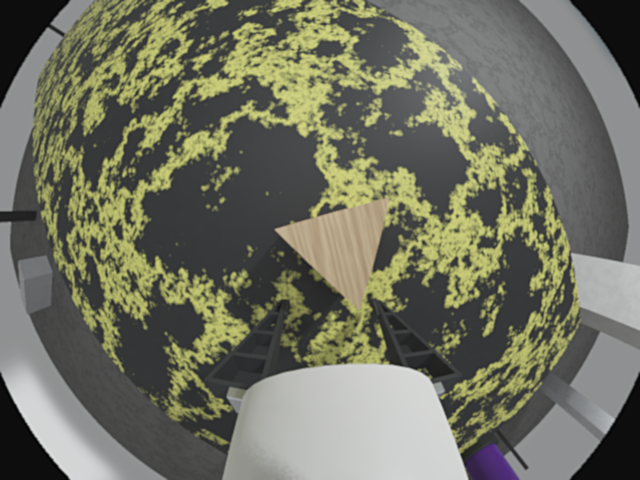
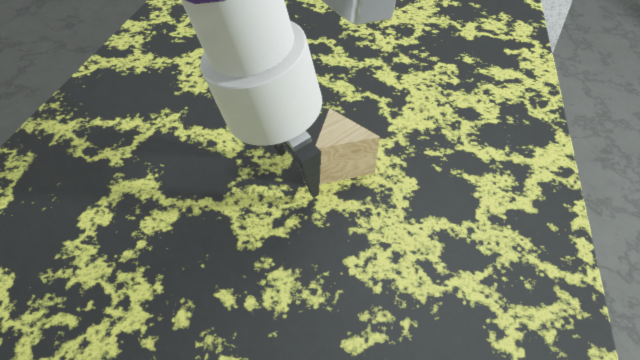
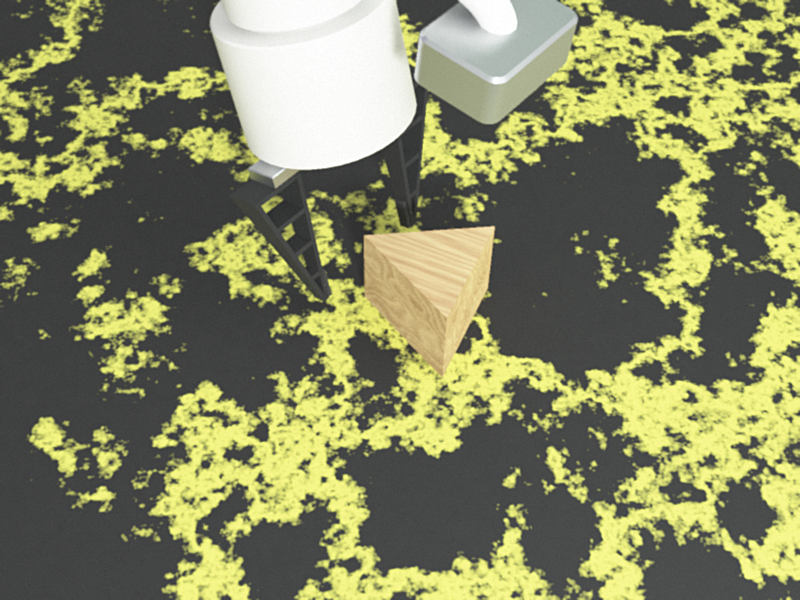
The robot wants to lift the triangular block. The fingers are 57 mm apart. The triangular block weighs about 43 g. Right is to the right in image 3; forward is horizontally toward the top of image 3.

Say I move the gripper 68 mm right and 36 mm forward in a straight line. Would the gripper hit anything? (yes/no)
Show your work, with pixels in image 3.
Path of the gripper's tip: [367, 259] to [500, 208]
Height above the table: 10 mm to 10 mm
After 19 mm, a finger hits the triangular block at [364, 283].
Answer: yes
